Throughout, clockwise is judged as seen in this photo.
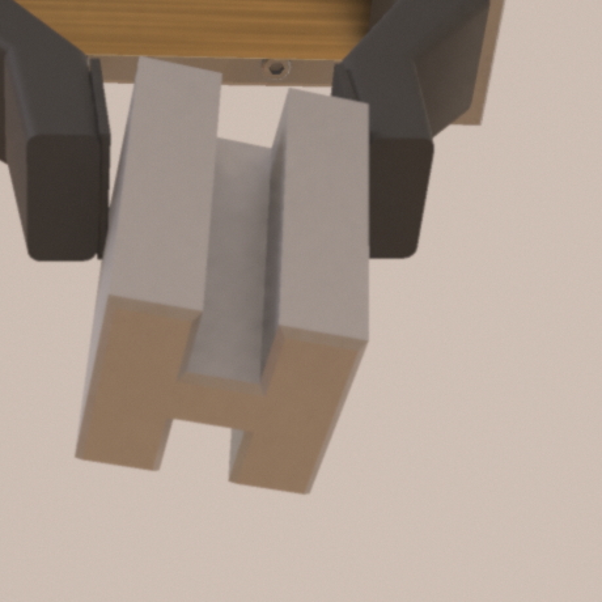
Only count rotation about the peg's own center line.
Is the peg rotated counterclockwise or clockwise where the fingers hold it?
Clockwise
